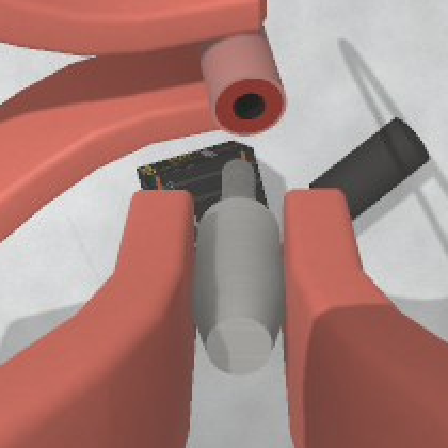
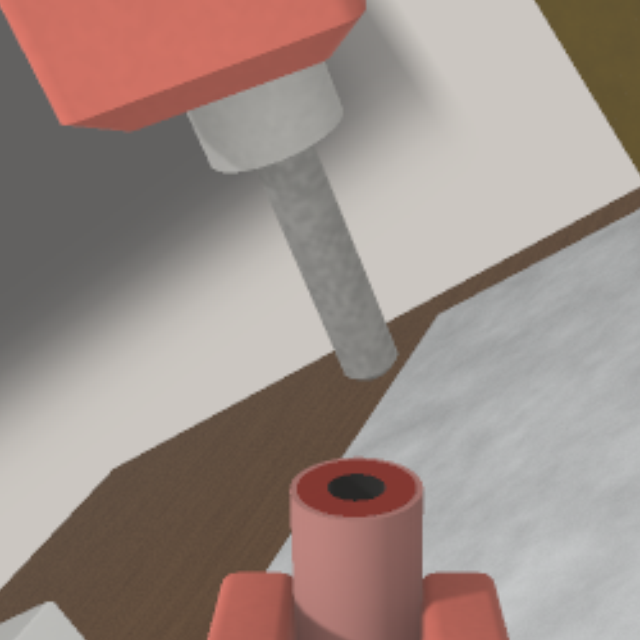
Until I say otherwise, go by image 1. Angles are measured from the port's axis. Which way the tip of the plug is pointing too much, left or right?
It points too much to the right.

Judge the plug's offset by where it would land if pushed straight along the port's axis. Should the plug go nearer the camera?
Yes

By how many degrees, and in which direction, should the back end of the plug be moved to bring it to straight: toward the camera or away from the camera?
21°, away from the camera

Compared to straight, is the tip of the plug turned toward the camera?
No

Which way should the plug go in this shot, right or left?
It should go right.

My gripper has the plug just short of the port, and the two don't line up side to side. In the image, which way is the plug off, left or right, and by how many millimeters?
Left, 3 mm
